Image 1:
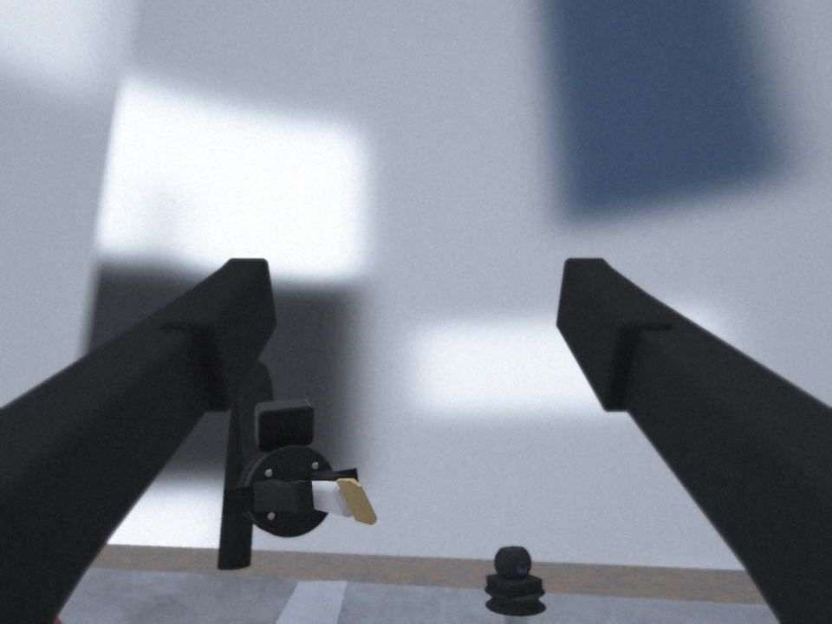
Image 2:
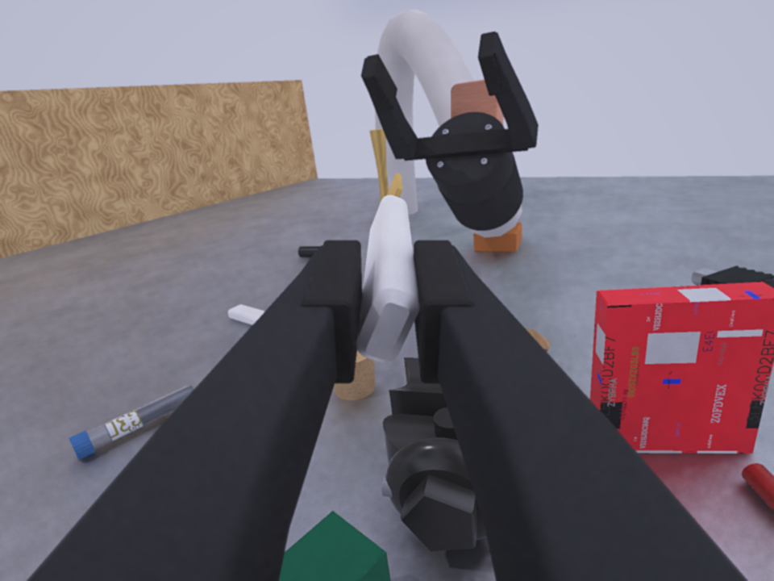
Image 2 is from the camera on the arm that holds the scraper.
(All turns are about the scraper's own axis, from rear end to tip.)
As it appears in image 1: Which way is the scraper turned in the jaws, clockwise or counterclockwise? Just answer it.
Counterclockwise

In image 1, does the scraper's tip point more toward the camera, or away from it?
Toward

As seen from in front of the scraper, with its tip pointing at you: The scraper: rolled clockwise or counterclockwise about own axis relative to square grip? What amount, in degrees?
21° counterclockwise
